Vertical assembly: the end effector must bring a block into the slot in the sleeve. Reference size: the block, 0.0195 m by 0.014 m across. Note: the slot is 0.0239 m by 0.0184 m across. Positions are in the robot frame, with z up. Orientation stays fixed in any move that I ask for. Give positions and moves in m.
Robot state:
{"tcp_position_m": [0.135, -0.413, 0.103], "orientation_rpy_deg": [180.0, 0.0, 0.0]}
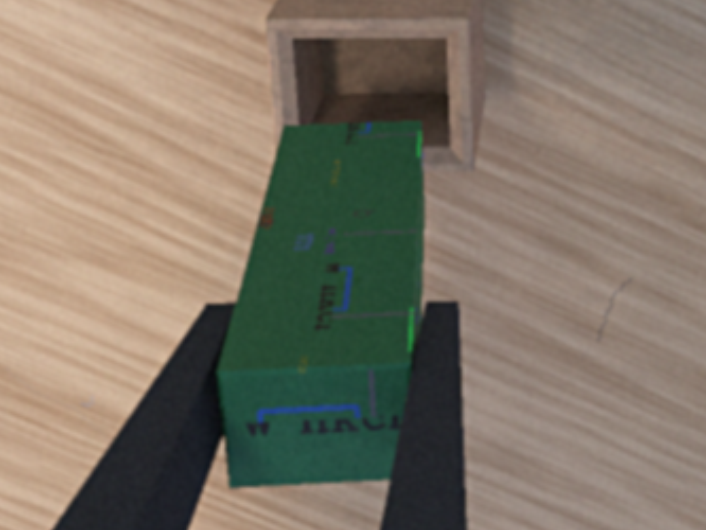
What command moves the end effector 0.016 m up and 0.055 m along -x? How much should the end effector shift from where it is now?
[-0.055, 0.000, 0.016]
